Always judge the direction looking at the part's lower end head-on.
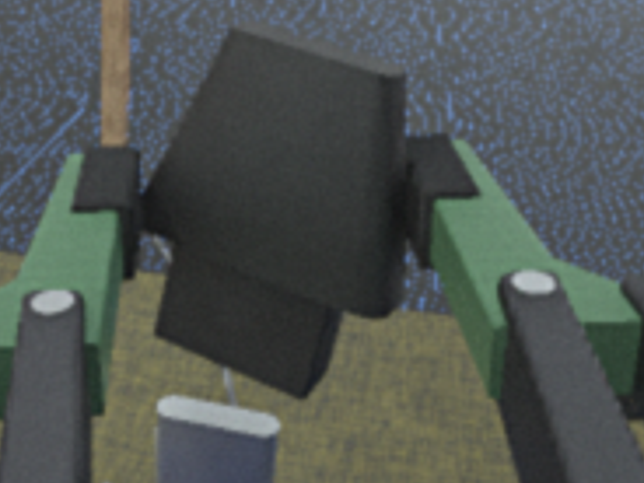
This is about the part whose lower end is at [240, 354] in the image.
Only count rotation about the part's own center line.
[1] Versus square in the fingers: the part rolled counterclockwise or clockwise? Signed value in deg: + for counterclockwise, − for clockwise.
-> 26

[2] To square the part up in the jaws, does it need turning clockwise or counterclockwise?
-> Clockwise
